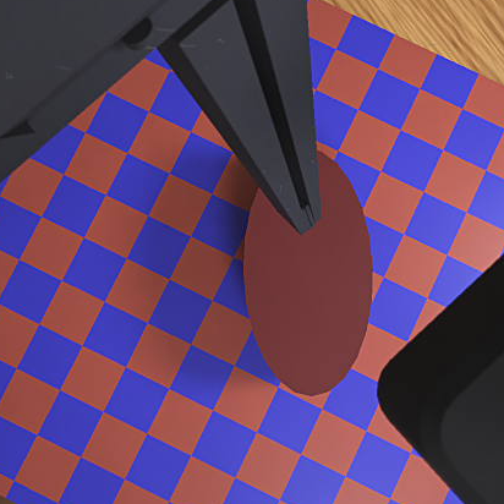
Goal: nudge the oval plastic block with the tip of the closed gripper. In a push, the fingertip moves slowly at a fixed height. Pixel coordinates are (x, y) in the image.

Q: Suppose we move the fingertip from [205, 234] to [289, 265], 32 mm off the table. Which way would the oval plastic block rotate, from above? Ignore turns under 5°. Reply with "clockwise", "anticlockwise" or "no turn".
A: no turn

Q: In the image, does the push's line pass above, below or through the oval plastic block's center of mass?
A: Through it

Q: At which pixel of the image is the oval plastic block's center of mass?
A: [304, 270]

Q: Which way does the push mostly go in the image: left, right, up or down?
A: right
